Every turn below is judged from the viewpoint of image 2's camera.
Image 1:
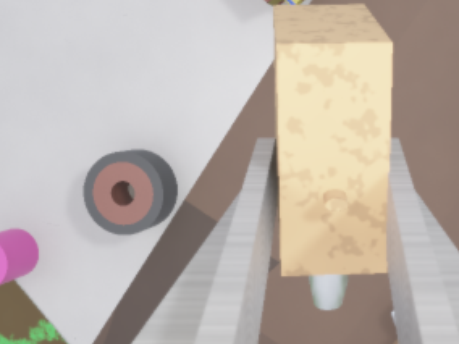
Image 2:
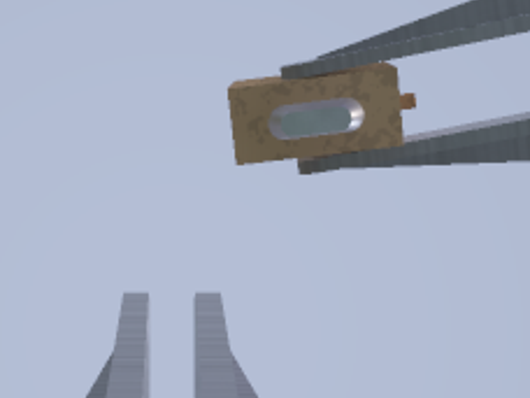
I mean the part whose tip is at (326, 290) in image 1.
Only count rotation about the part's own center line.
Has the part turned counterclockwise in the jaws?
no

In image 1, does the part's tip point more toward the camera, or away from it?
away

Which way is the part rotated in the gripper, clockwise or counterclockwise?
clockwise
